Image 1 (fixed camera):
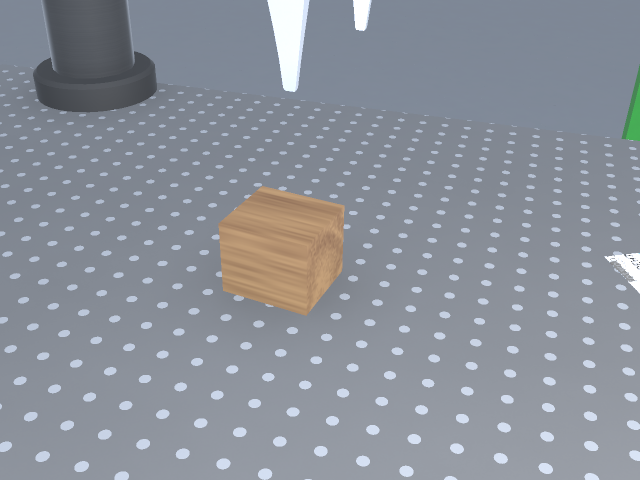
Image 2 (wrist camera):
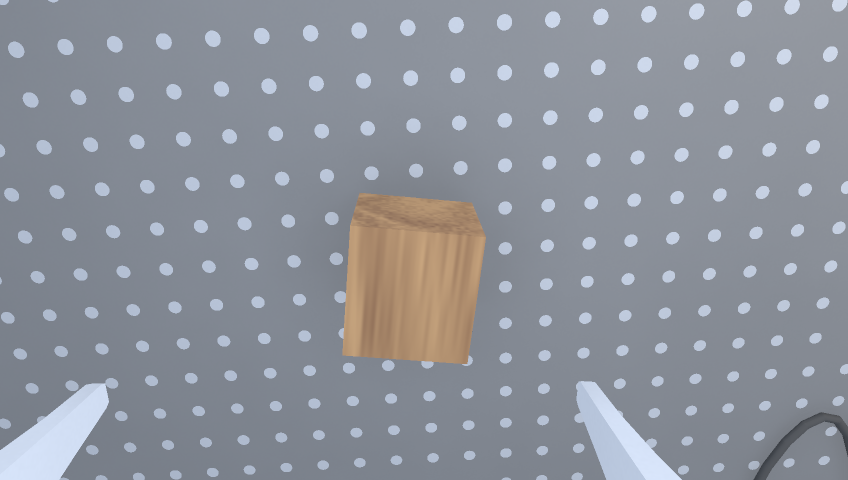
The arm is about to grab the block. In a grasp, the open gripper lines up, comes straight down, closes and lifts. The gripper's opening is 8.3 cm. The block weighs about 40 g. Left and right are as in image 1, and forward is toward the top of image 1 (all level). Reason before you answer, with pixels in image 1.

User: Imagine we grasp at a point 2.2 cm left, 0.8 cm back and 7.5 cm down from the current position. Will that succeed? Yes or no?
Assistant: Open fingertips: [239, 269] and [311, 183]
Their height above the table: 3.4 cm
Way in: clear.
The fingers overlap it by 0.3 cm from their tips.
Width at the pads: 4.0 cm
Once gripped, the pads press on it head-on.
Weight: about 40 g
Center of mass: [283, 248], 0.1 cm horizontally from the middle of where it's gripped
The pads can hold that.
Answer: Yes
